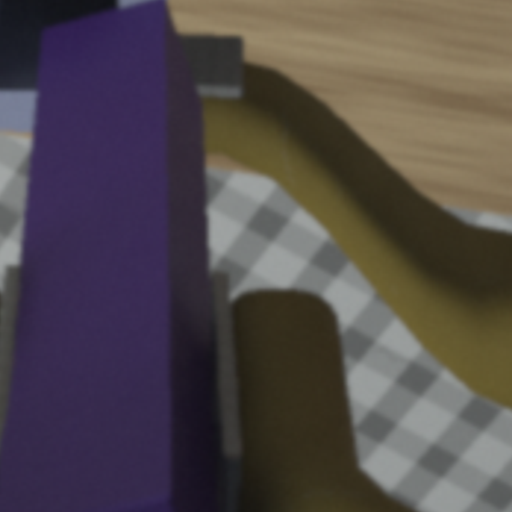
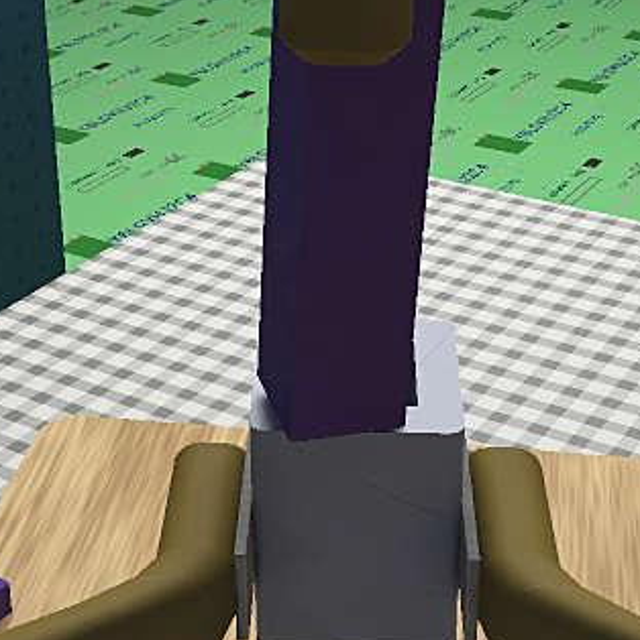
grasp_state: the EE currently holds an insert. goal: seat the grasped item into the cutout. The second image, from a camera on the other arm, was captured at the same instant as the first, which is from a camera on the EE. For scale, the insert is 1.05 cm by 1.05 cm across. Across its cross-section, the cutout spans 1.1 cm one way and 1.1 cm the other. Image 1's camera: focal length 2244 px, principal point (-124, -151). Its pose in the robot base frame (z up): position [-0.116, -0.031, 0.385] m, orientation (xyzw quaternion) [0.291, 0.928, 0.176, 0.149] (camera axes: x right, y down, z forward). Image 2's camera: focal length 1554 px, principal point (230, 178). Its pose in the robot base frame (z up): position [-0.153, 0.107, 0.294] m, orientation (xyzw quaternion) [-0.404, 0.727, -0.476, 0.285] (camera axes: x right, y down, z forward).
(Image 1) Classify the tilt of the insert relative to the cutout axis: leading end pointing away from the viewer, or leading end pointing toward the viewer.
Away
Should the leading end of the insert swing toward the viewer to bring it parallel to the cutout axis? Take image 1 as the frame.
Yes
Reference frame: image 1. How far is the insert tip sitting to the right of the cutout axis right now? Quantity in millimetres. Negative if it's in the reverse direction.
6.0
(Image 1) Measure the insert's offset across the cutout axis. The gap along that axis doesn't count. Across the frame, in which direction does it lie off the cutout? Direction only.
right
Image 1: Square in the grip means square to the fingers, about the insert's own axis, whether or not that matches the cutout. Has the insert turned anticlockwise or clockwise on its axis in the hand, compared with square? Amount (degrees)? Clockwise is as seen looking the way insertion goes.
19° anticlockwise
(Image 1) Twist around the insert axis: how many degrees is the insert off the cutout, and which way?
19°, counterclockwise
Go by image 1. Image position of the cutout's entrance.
(52, 35)
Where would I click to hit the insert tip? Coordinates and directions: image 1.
(123, 65)
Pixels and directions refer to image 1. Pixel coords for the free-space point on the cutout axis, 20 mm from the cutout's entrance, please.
(41, 165)
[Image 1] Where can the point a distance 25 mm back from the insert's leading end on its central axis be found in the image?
(119, 219)
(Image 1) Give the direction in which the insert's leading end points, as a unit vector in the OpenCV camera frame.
[0.11, -0.36, 0.93]
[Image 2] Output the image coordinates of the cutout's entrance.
(356, 372)
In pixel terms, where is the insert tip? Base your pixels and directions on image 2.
(329, 402)
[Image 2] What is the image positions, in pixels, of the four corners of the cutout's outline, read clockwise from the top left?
(299, 340), (414, 341), (418, 406), (295, 404)
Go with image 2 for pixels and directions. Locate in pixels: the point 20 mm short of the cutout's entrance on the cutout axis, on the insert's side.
(356, 179)
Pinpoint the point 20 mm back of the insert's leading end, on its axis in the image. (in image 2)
(342, 204)
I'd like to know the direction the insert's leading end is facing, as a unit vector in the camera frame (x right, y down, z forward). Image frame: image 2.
[-0.03, 0.89, 0.45]
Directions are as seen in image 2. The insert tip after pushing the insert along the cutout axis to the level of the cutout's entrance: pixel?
(329, 408)
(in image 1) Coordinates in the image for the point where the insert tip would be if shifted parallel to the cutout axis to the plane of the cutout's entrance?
(123, 62)
